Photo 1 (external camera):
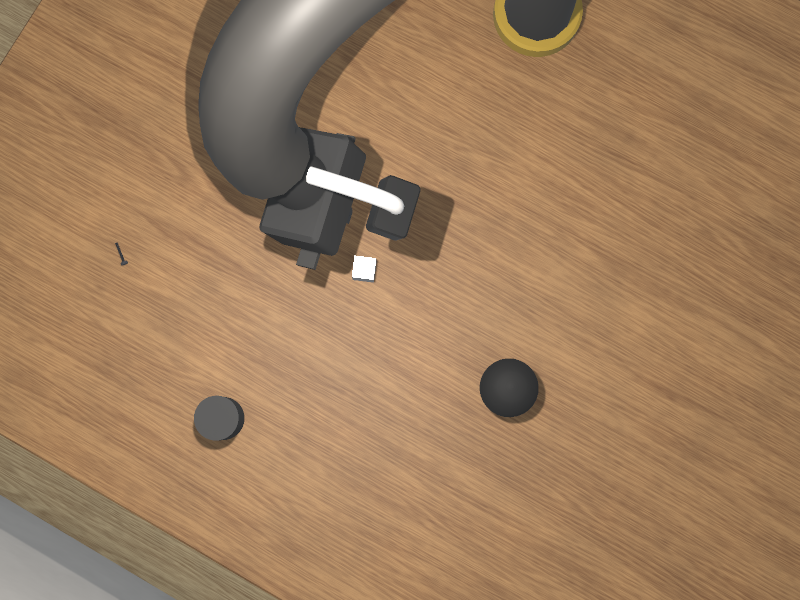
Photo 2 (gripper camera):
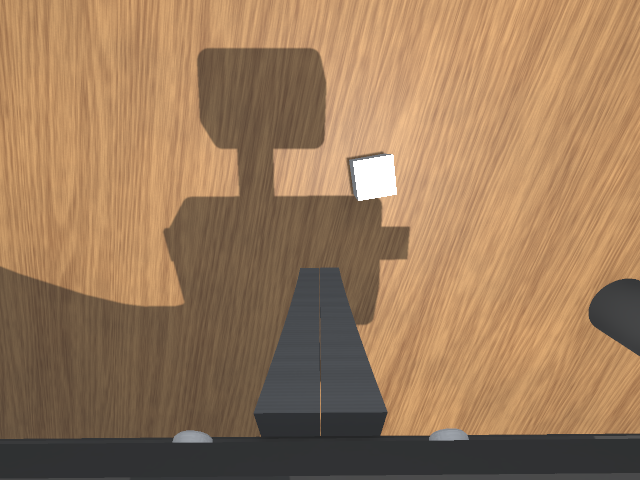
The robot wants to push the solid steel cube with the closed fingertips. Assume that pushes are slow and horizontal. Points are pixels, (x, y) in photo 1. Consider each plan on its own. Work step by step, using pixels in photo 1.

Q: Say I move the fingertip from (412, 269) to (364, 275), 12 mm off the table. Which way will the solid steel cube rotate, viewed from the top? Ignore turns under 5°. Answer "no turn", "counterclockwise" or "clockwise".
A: Center of mass: (364, 269)
Looking along the push, its line passes 7 mm left of the center of mass.
Pushing on the left turns it clockwise.
Answer: clockwise

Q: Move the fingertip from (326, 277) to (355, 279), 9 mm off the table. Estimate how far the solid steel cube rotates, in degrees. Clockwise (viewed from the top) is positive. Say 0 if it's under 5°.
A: Center of mass: (364, 269)
Looking along the push, its line passes 10 mm right of the center of mass.
Pushing on the right turns it counterclockwise.
Answer: -13

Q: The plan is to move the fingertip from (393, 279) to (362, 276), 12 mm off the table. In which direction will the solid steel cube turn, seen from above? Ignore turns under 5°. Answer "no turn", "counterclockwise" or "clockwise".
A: Center of mass: (364, 269)
Looking along the push, its line passes 7 mm left of the center of mass.
Pushing on the left turns it clockwise.
Answer: clockwise
